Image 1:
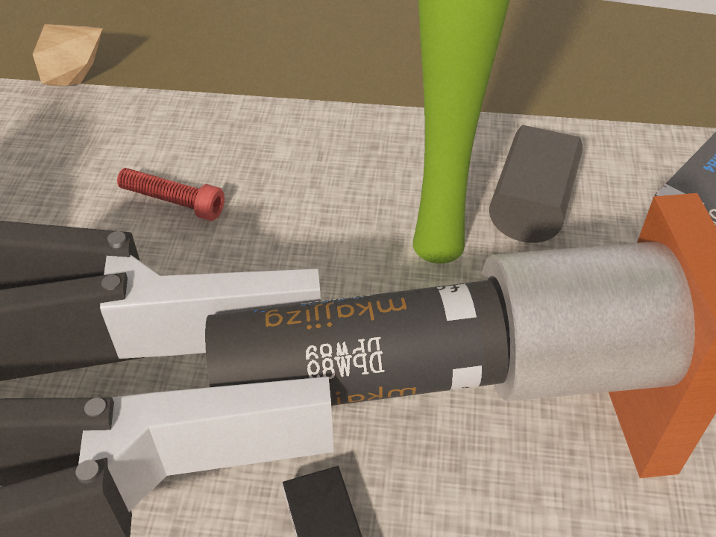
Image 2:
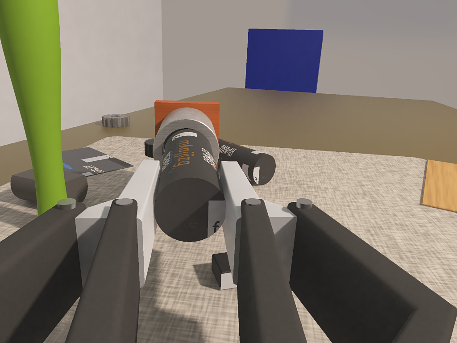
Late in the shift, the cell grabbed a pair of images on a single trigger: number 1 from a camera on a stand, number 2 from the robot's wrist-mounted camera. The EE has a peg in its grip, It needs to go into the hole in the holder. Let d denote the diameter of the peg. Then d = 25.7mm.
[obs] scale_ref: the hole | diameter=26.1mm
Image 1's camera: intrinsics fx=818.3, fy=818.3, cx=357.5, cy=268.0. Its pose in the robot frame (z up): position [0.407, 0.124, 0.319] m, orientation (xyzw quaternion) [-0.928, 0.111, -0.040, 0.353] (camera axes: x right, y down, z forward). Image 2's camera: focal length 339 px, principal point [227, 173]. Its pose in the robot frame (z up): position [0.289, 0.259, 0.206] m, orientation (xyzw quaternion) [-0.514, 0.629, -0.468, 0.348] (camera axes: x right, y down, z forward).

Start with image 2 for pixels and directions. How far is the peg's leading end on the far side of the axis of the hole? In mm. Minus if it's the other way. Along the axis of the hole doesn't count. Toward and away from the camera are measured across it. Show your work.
Image 2: tip at [188, 152], hole at [186, 151]
Image 1: tip at [494, 331], hole at [496, 327]
Let g be the gap along the axis, d the offset away from image 2's camera, and s the offset to the right in image 2
s ≈ 1.1 mm
In image 2 it looks 0.2 mm out along the axis: 0.26 g + 0.96 d - 0.01 s = 0.2
In image 1 it looks 0.6 mm out along the axis: 0.97 g + 0.19 d - 0.13 s = 0.6
Solving: g = 0.8 mm, d = 0.0 mm
Answer: 0.0
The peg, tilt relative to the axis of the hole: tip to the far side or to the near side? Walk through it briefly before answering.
If it were straight, the peg would be seen about 15° from end-on
It's seen about 18° from end-on
Its tail end leans 18 - 15 = 3° to the far side, so its tip points to the near side
Answer: near side
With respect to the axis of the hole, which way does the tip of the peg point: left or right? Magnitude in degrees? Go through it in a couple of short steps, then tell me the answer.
Tip at [188, 152]
50 mm back along its center line: [189, 189]
If it were straight, that would be at [187, 184]
The difference has a component of 2.7 px right
At about 2.47 px/mm, that's 2.7 / 2.47 = 1.1 mm
Its tail end leans asin(1.1 / 50) = 1° that way, so its tip points left
Answer: left, 1°
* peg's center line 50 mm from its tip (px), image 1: [293, 357]
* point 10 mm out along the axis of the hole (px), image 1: [456, 331]
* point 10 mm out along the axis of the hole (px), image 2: [186, 156]
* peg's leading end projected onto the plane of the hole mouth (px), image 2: [188, 151]
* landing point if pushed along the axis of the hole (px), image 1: [497, 331]
